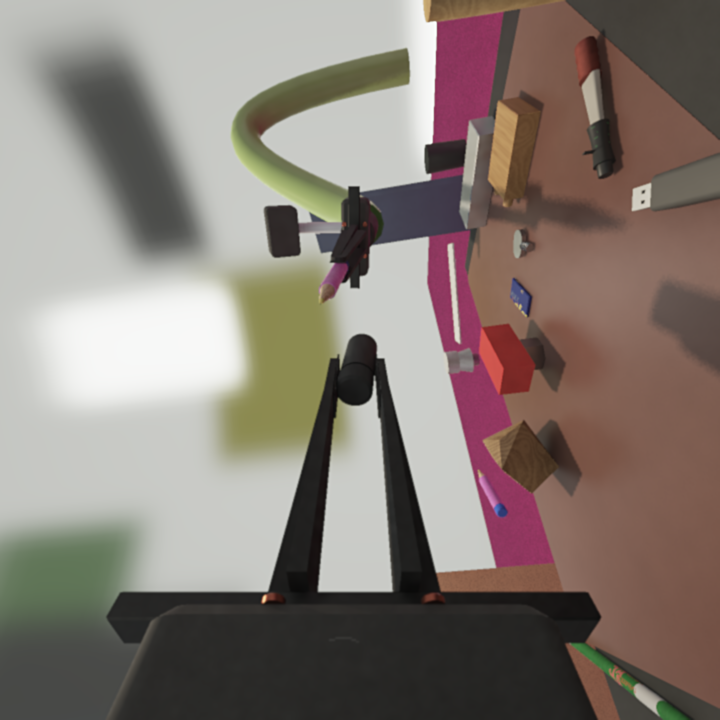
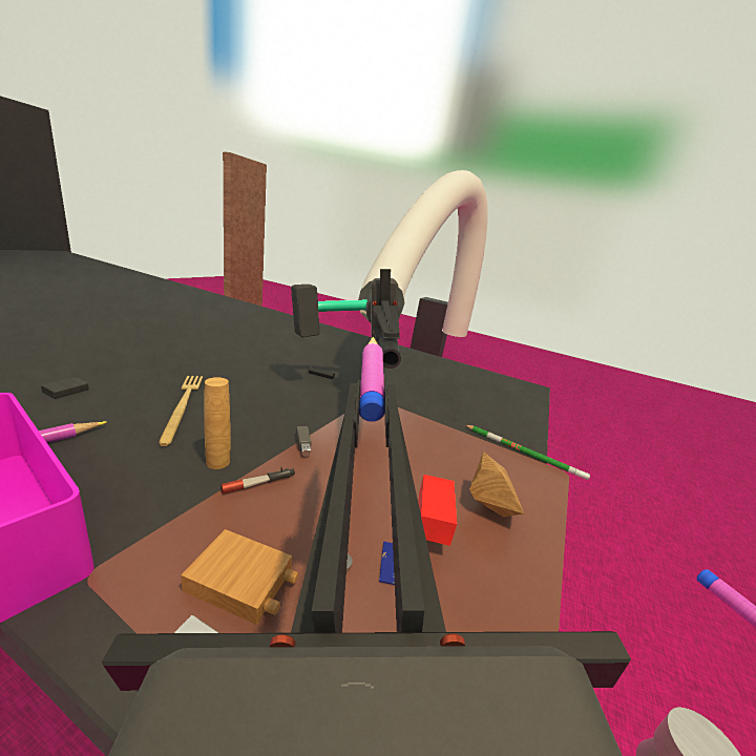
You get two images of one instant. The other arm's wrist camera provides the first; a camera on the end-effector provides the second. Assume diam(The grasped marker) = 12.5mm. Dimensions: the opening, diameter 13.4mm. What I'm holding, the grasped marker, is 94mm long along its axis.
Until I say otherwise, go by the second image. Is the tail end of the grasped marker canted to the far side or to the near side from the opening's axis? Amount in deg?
0°

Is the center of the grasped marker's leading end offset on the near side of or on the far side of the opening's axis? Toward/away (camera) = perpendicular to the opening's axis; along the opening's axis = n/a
Near side

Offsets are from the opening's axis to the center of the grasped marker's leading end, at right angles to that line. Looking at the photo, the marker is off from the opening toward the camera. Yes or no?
Yes

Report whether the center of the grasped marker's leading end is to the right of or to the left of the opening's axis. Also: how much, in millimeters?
Left, 11.3 mm

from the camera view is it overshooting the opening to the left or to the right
to the left

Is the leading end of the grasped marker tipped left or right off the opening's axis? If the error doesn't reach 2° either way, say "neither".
neither

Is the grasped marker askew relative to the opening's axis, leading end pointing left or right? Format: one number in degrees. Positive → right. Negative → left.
1
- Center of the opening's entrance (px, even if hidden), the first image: [362, 347]
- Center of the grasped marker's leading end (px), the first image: [320, 304]
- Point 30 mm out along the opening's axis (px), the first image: [366, 326]
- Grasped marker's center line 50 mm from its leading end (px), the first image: [333, 280]
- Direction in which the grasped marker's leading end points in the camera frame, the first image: [-0.10, 0.51, -0.86]
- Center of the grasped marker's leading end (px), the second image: [372, 338]
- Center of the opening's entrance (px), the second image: [390, 358]
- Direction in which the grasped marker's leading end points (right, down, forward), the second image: [-0.01, -0.47, 0.88]
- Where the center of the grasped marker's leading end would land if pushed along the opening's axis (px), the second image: [372, 324]
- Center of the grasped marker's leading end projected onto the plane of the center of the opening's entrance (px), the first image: [310, 322]
